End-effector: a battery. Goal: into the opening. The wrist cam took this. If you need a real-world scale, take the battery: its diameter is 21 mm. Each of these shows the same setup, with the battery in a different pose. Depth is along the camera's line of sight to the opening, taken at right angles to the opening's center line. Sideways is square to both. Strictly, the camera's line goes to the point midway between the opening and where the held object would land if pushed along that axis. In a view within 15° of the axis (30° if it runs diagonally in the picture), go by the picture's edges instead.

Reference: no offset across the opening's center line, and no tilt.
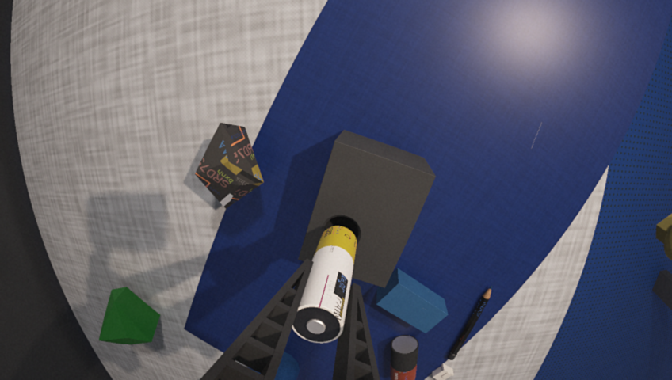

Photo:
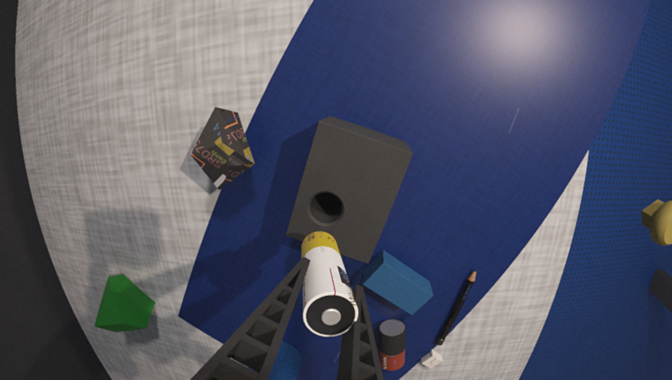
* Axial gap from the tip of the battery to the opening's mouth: 28.2 mm

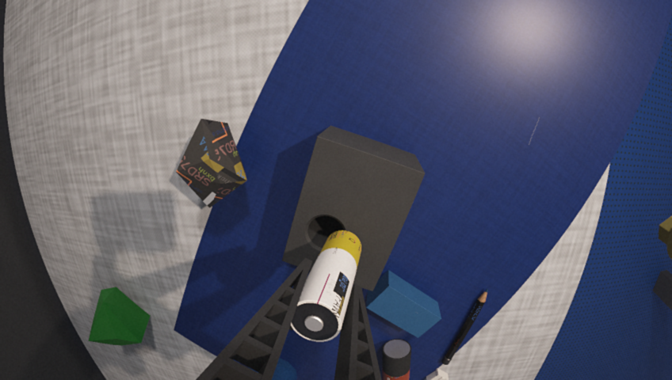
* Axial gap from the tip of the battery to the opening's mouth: 1.9 mm

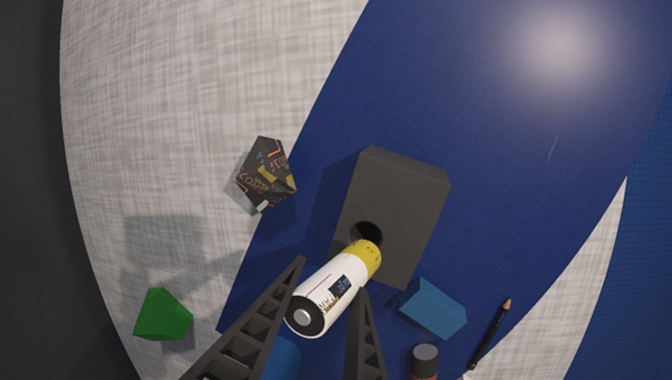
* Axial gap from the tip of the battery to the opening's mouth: 28.8 mm

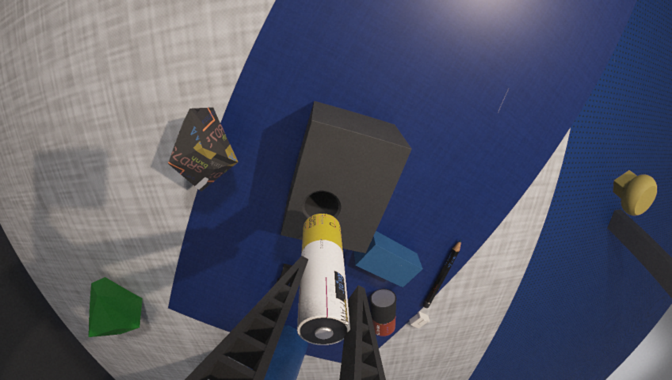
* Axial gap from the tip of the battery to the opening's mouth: 22.5 mm

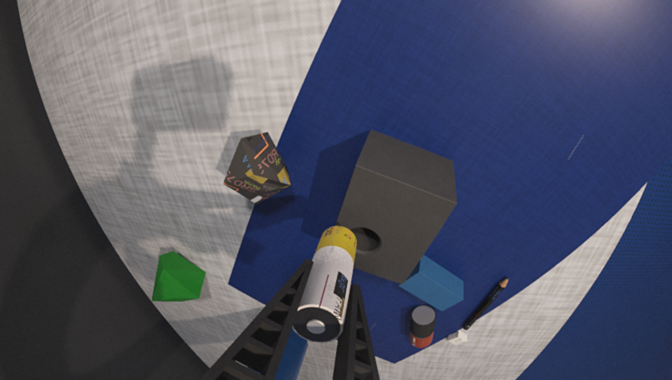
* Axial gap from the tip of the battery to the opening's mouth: 19.1 mm

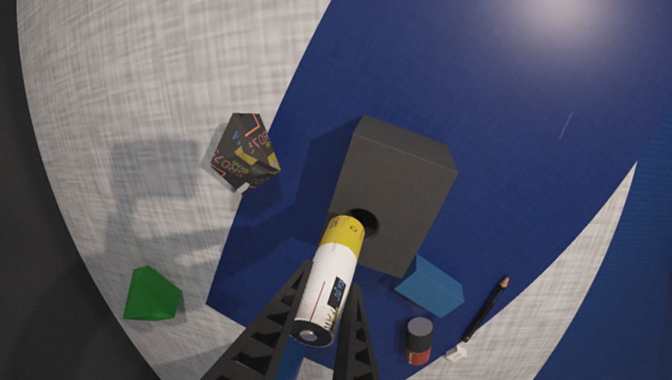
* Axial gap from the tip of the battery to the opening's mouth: 12.3 mm

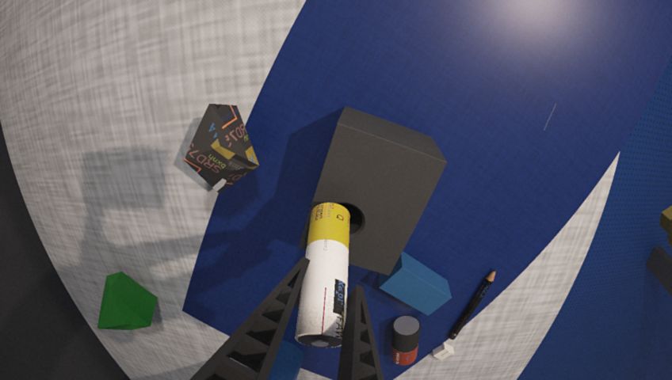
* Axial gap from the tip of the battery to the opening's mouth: 6.2 mm
